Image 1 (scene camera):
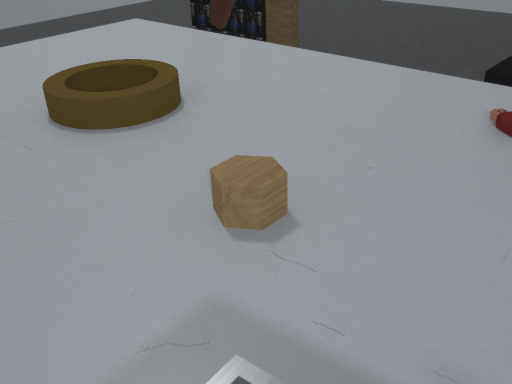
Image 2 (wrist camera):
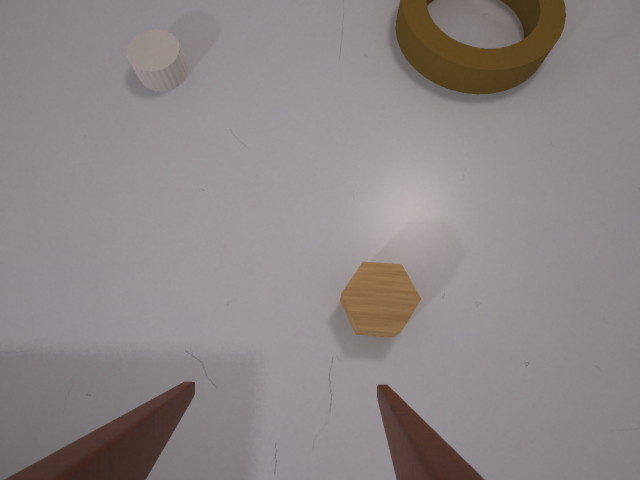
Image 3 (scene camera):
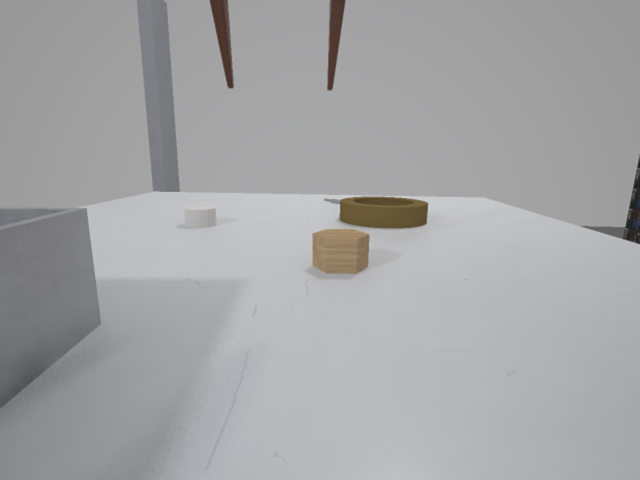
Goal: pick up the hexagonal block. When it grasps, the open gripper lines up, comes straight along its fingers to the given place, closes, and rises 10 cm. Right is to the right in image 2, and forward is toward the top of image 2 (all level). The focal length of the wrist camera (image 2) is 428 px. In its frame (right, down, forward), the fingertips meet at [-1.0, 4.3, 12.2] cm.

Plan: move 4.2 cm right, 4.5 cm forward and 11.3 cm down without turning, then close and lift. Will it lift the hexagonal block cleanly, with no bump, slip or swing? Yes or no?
Yes

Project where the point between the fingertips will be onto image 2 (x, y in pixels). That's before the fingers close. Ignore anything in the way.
[376, 302]

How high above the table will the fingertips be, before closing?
0.4 cm

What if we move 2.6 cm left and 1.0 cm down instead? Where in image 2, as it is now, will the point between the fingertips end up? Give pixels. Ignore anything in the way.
[204, 389]

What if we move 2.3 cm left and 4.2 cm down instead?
[233, 388]

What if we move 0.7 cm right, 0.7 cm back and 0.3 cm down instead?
[310, 414]

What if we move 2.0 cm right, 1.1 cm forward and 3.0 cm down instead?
[348, 355]

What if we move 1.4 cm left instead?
[237, 389]

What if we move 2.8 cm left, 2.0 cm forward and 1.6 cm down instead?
[206, 326]

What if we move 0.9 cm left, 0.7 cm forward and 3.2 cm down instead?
[269, 366]

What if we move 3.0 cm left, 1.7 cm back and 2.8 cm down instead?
[200, 442]
